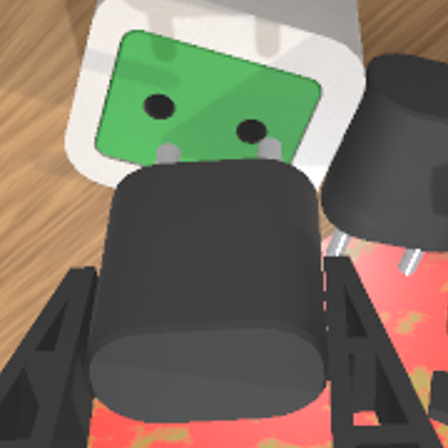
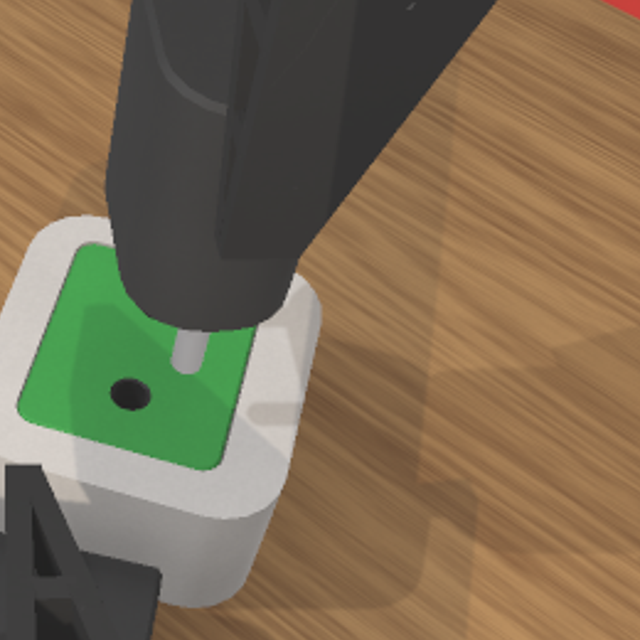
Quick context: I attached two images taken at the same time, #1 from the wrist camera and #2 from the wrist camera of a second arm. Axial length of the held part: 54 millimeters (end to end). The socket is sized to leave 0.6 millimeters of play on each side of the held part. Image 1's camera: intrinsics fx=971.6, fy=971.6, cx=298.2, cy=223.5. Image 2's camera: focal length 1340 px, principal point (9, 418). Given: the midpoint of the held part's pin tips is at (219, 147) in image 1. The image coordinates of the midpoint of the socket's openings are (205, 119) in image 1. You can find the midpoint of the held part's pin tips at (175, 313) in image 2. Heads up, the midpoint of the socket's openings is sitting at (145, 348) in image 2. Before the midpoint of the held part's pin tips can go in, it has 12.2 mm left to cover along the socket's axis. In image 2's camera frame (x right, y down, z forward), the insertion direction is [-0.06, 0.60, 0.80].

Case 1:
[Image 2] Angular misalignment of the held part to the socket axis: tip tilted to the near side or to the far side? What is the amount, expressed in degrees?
0.8° to the far side

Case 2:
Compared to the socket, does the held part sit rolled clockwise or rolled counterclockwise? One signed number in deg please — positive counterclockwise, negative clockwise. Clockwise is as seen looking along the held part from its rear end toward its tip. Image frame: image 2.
22.1

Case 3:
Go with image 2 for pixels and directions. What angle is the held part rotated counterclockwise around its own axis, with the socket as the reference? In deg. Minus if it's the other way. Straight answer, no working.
22.1

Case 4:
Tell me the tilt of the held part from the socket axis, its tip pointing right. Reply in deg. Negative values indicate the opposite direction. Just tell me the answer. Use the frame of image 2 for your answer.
0.1

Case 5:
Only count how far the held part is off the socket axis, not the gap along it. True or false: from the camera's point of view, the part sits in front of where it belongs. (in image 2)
True

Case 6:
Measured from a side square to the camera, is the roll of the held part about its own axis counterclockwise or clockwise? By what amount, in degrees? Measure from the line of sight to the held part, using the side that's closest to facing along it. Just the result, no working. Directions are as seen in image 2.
18.9° counterclockwise
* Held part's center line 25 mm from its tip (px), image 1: (214, 240)
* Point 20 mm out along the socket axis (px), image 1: (199, 185)
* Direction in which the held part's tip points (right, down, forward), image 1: [-0.03, -0.68, 0.73]
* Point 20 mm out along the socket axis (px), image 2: (164, 260)
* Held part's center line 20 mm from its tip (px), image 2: (197, 218)
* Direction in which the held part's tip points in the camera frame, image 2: [-0.05, 0.58, 0.81]
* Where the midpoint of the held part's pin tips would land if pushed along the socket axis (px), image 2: (163, 365)
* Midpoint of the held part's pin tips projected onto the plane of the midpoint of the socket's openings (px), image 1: (222, 109)
